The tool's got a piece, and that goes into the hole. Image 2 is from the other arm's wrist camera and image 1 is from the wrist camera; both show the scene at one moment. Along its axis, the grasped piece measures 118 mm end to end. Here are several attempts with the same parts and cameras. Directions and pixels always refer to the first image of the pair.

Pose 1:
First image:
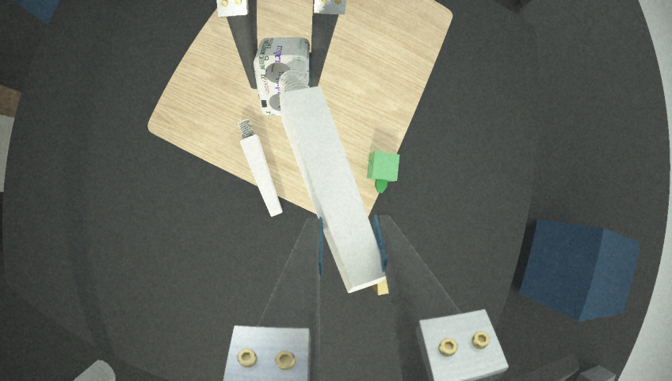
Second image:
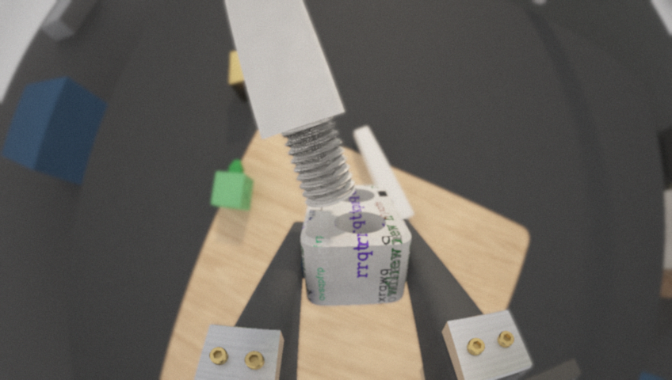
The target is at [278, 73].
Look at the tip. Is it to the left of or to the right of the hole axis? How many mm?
8 mm right
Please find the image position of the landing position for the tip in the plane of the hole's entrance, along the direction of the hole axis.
[292, 70]
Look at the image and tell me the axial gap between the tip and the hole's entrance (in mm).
10

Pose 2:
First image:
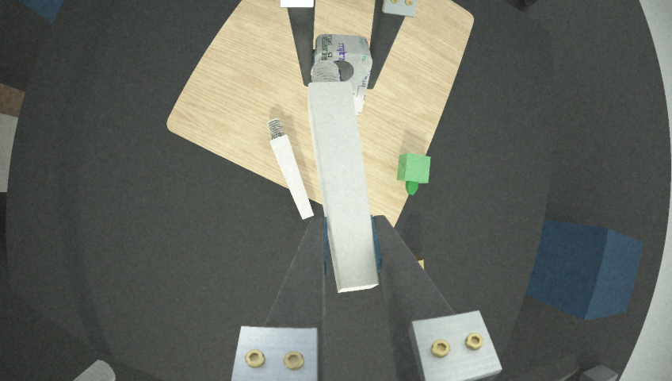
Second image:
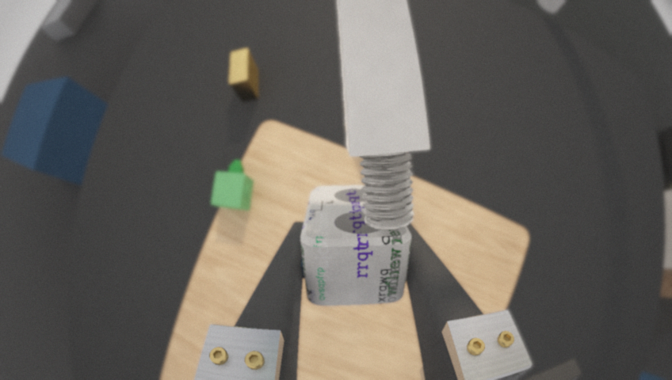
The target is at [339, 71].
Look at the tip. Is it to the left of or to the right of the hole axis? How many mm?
9 mm left
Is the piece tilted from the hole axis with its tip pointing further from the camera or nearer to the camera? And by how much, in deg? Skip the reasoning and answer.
3.3° nearer
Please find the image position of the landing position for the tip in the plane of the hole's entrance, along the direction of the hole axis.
[324, 69]
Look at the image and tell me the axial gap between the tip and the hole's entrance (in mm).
1

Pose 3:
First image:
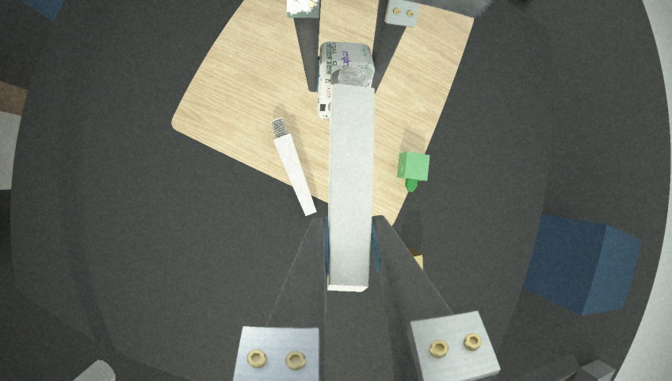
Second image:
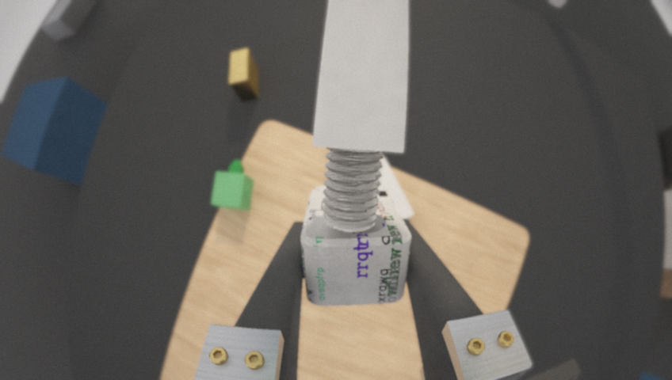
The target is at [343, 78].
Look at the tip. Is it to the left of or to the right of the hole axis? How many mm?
5 mm right
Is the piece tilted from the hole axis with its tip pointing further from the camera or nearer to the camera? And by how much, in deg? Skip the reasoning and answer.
1.5° further
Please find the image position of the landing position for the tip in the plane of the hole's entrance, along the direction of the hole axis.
[351, 71]
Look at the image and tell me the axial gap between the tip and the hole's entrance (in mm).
4
